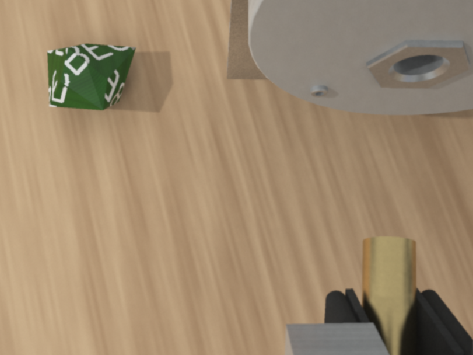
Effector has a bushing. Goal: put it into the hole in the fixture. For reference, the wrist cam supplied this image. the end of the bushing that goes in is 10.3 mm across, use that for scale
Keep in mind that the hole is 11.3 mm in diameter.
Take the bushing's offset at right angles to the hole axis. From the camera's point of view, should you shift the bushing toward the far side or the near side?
The far side

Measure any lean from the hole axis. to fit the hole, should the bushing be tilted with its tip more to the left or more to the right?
left

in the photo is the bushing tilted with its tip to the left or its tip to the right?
right

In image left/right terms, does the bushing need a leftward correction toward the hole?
No
